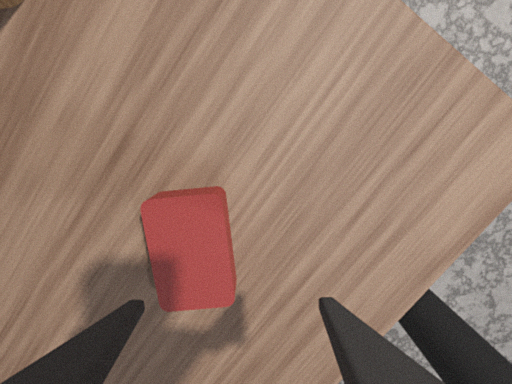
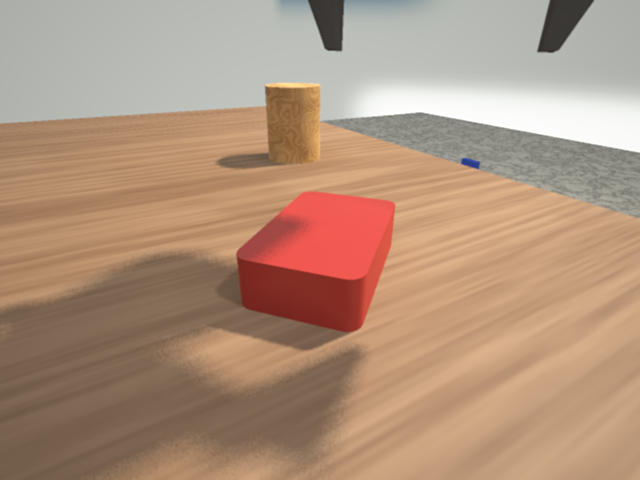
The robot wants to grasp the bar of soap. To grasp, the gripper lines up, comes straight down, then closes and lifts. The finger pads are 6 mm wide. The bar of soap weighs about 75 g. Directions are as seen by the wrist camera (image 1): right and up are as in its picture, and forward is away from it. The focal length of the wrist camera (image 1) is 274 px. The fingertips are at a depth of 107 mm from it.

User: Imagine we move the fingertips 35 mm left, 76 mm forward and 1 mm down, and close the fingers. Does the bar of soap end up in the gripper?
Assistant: Yes.

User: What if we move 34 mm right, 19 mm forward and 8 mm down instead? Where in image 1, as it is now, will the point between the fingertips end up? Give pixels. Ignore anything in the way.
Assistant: (308, 304)

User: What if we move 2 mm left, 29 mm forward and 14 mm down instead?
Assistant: (232, 309)

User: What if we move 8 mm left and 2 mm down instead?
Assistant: (210, 310)

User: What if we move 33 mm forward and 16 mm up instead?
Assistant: (237, 245)

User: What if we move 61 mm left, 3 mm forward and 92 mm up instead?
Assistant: (79, 72)

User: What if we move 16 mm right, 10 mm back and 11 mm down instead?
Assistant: (274, 347)

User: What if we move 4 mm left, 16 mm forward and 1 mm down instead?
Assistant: (226, 292)

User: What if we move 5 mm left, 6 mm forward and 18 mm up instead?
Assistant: (221, 255)
